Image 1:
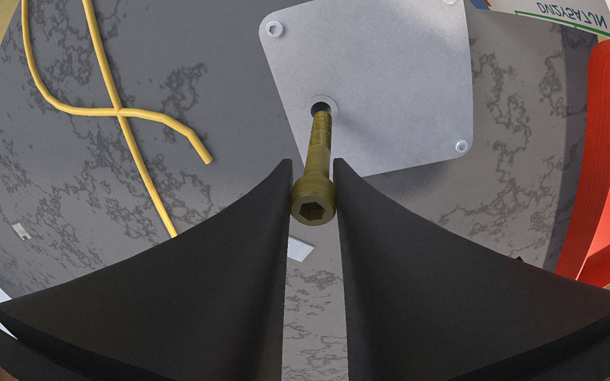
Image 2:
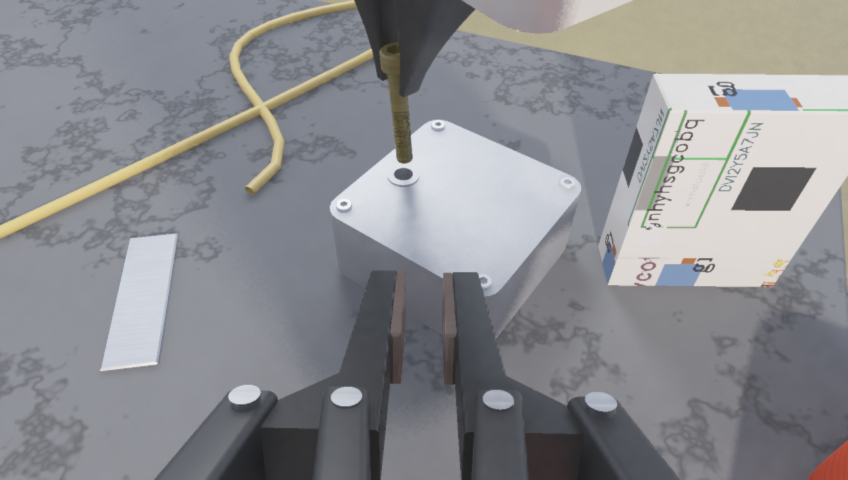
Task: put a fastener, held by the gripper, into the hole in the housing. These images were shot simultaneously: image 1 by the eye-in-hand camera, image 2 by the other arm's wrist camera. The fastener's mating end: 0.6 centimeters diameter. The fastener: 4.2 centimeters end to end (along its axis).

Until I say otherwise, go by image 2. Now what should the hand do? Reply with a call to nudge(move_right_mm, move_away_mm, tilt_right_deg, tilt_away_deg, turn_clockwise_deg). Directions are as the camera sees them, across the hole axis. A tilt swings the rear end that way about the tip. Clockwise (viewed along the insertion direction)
nudge(-0.6, 0.3, 3, -1, 0)
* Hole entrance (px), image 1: (321,111)
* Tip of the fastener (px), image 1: (322,118)
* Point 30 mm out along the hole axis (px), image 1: (320,154)
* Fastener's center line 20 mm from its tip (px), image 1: (319,151)
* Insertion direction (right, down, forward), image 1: [0.06, -0.60, 0.80]
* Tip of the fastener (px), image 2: (404,158)
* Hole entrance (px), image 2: (403,174)
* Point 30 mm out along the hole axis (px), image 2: (402,104)
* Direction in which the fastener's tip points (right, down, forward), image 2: [0.06, 0.69, 0.73]
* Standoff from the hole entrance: 7.3 mm
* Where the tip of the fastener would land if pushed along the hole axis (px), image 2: (405,174)
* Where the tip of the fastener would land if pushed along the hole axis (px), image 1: (322,110)
